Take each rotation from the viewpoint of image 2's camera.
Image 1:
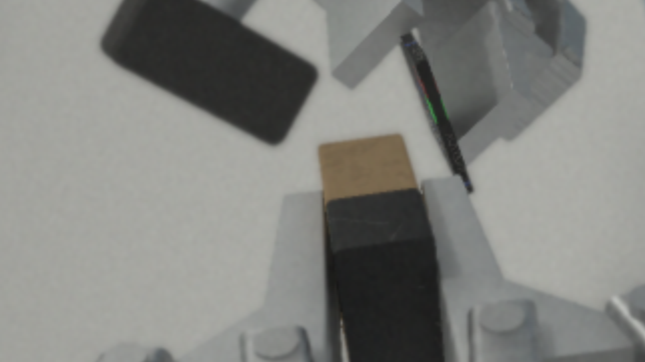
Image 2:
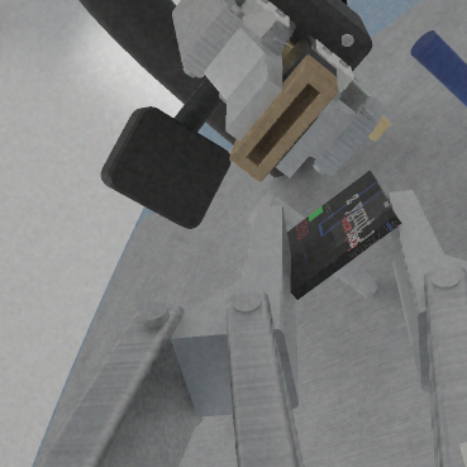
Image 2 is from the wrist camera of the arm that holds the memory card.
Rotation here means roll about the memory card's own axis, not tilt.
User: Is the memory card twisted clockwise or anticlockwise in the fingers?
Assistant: Anticlockwise

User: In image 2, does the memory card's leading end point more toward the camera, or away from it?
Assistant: Away

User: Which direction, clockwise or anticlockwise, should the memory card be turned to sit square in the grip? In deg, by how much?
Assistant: 30 deg clockwise
